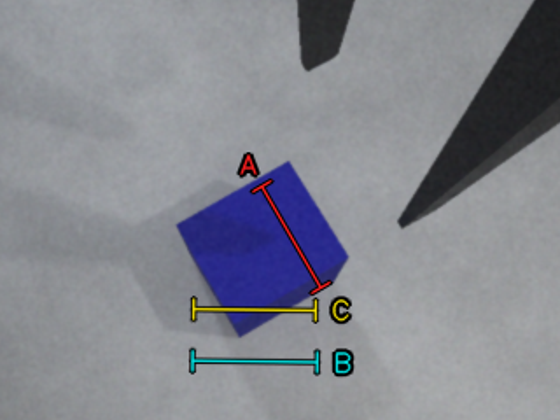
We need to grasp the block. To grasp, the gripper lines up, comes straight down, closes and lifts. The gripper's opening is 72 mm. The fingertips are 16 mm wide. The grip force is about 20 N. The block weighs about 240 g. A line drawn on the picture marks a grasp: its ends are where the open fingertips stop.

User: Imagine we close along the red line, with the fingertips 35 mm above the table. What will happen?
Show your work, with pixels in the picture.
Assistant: Open fingertips: (261, 186) and (320, 287)
Way in: clear.
The fingers overlap it by 22 mm from their tips.
Width at the pads: 64 mm
Once gripped, the pads press on it head-on.
Weight: about 240 g
Center of mass: (262, 256), 20 mm horizontally from the middle of where it's gripped
The pads can hold that.
Answer: It's held firmly, and lifts cleanly.
